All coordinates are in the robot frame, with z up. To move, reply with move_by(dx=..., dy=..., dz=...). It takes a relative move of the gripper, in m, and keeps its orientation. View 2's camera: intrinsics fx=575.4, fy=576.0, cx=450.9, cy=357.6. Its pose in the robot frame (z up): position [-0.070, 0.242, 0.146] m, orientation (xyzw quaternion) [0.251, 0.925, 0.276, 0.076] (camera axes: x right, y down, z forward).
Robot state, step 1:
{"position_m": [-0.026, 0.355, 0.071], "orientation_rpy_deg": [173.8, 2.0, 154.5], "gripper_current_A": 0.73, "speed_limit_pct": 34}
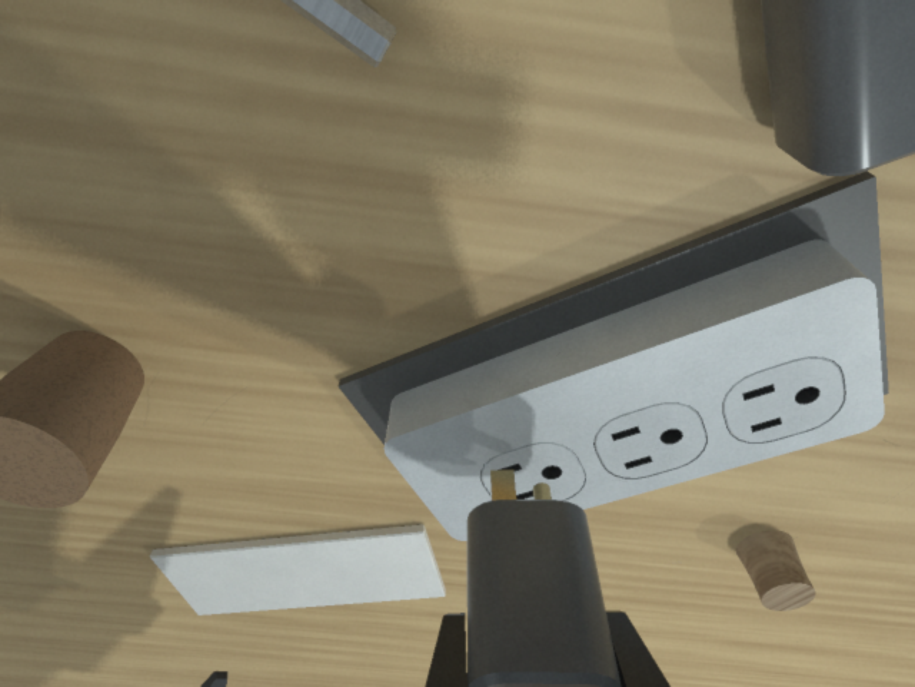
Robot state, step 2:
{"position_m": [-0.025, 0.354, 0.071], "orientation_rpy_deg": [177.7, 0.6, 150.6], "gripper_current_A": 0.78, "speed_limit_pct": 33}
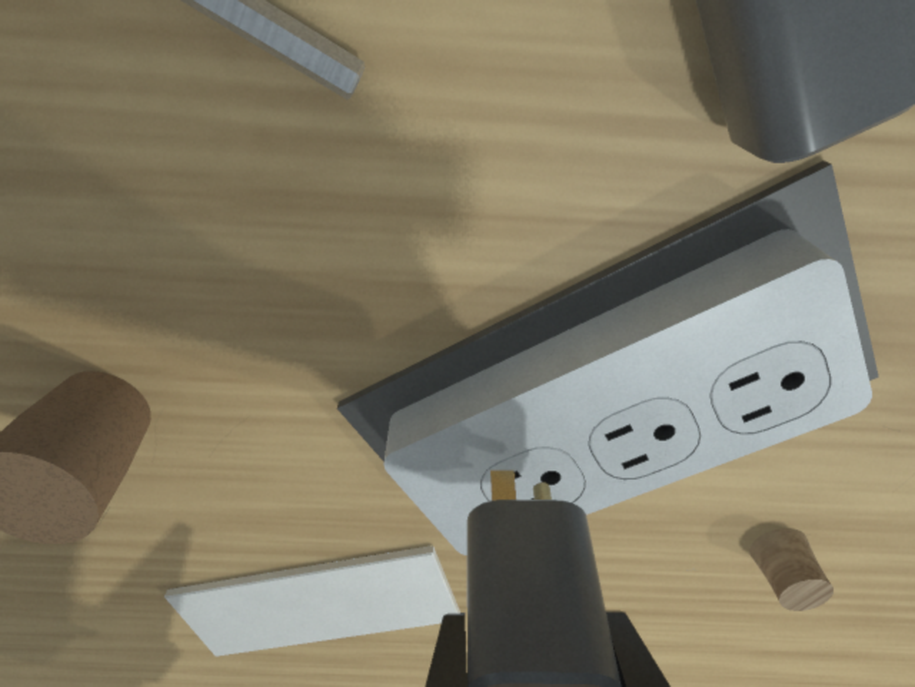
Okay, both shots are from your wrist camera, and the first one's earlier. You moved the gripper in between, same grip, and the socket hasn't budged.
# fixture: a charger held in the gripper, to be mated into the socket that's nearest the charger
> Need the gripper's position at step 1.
[-0.026, 0.355, 0.071]
